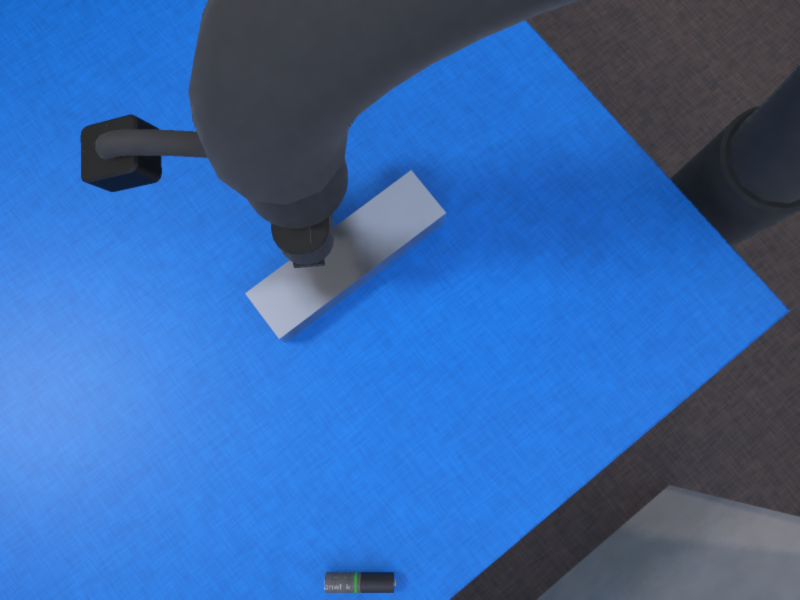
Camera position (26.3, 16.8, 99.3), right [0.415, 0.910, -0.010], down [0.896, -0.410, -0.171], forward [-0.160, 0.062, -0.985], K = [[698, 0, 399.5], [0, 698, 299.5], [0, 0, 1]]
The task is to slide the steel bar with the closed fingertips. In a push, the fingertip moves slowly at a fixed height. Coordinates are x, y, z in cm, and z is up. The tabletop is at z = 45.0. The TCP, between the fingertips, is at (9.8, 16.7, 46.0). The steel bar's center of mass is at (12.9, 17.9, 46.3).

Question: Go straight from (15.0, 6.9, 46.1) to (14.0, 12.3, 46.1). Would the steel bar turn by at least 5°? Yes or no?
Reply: No

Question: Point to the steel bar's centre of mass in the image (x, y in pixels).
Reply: (348, 256)
